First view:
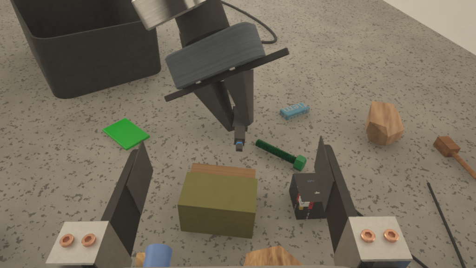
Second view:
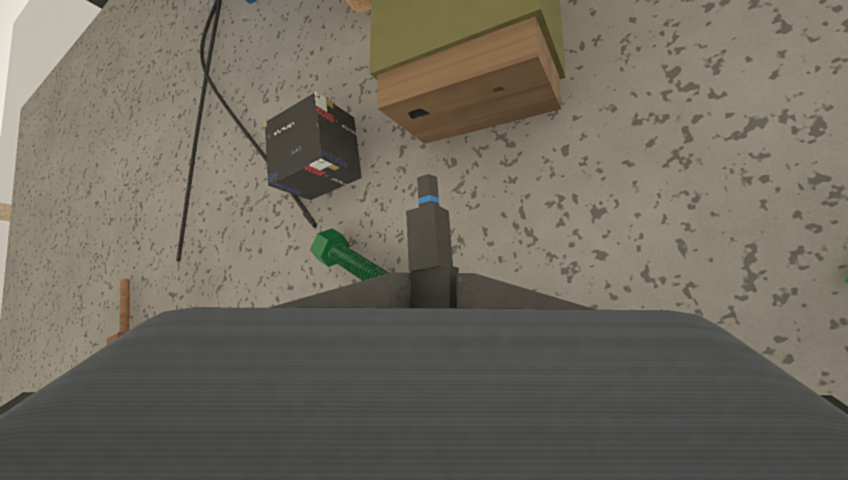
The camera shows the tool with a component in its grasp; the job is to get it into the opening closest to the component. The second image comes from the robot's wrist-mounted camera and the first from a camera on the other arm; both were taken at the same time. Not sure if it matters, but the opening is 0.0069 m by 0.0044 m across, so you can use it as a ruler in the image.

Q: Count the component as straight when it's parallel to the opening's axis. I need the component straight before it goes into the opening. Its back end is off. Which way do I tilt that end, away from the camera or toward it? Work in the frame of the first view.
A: Away from the camera.

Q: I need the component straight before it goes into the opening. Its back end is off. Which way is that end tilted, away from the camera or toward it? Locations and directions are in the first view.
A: Toward the camera.

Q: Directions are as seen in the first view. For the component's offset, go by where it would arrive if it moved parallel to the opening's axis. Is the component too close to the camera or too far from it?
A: Too close

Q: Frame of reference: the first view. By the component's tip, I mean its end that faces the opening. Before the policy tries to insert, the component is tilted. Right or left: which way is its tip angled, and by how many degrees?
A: Right, 4 degrees

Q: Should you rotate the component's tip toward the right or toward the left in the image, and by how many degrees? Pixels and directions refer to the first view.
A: Toward the left, 4°

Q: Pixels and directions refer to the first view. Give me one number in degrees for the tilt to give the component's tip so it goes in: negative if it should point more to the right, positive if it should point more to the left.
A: +4°

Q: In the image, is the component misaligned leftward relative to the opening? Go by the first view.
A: Yes

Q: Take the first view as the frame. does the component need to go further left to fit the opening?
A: no

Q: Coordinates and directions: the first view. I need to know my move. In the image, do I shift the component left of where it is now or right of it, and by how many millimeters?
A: Right of it, 6 mm
